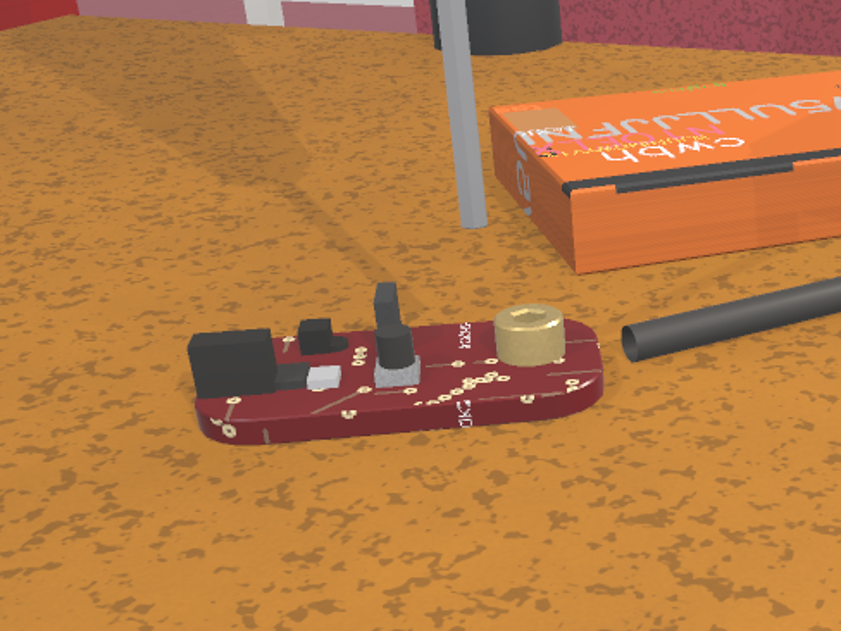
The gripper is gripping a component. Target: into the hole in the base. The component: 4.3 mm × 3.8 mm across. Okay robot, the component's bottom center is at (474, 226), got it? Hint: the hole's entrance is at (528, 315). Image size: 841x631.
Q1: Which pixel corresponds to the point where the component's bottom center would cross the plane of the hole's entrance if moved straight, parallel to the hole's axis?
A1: (484, 318)
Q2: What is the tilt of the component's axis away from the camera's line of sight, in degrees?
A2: 75°
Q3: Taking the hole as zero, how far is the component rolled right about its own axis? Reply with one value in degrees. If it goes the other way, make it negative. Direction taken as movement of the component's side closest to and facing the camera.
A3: -1
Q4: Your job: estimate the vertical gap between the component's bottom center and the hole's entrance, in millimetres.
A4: 14.8 mm
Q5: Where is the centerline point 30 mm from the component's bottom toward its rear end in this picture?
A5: (452, 16)
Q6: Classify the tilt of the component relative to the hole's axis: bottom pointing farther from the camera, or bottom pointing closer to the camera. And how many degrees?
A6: closer, 3°
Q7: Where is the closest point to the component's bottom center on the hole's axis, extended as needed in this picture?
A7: (519, 223)
